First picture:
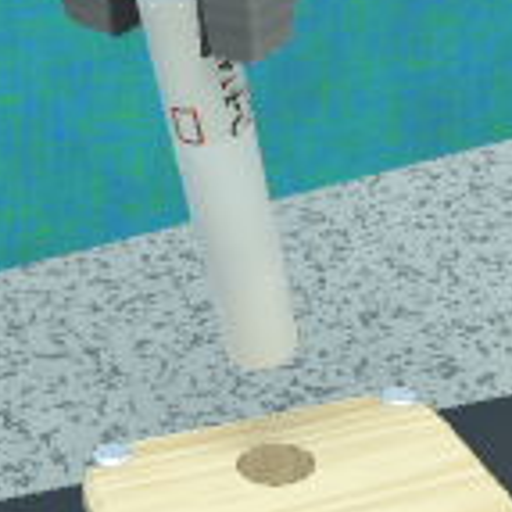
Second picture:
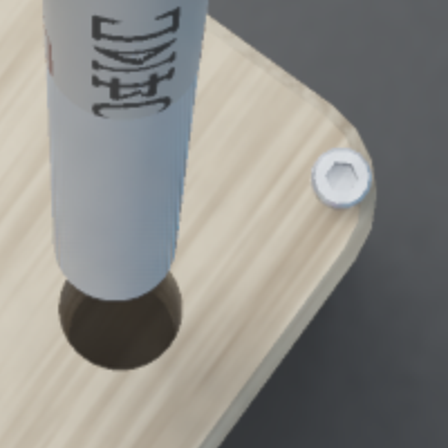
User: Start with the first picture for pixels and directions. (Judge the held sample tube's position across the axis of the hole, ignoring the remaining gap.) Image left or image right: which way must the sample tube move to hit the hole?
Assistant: Image right
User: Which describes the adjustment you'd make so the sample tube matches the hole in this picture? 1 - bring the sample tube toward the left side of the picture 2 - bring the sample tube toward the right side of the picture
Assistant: 2
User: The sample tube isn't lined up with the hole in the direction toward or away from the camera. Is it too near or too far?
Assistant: Too near
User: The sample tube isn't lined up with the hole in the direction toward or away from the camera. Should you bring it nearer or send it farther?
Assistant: Farther
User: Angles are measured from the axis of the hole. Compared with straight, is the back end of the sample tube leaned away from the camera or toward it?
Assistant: Toward the camera
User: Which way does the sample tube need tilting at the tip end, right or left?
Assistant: Left
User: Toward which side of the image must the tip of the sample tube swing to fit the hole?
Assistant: Left
